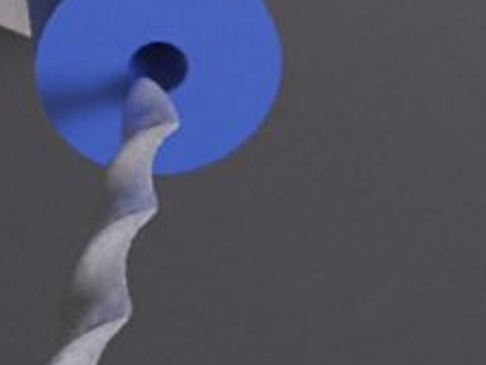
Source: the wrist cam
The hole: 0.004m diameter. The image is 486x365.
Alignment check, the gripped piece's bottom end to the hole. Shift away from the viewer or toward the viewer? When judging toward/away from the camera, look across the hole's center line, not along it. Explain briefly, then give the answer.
Leading end at x=156, y=99, hole at x=157, y=68
Gap along the axis ≈ 1.7 mm
Pushed straight in, it lands at x=152, y=86
Its miss has a component of 16.1 px away from the viewer
Scale that way ≈ 12.79 px/mm
Offset = 16.1 / 12.79 = 1.3 mm
So: Toward
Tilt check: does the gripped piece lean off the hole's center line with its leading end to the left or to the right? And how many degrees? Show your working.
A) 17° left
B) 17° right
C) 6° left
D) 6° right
Leading end at x=156, y=99
20 mm back along its center line: x=100, y=288
If it were straight, that would be at x=212, y=294
The difference has a component of 105.9 px to the left
At about 18.53 px/mm, that's 105.9 / 18.53 = 5.7 mm
Its back end leans asin(5.7 / 20) = 17° that way, so its leading end points to the right
So: B
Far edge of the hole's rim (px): x=165, y=93
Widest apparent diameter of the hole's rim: 58 px
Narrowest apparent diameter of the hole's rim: 51 px
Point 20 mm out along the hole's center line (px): x=213, y=251
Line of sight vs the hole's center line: 30°
